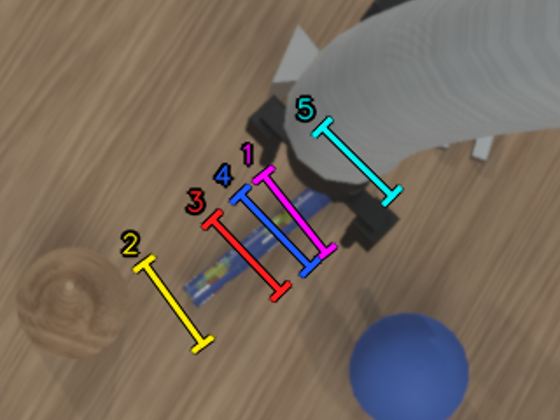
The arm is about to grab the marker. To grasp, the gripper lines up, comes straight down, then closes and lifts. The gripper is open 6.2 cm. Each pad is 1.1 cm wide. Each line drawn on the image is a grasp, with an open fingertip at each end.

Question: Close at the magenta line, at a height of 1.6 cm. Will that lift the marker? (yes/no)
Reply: no
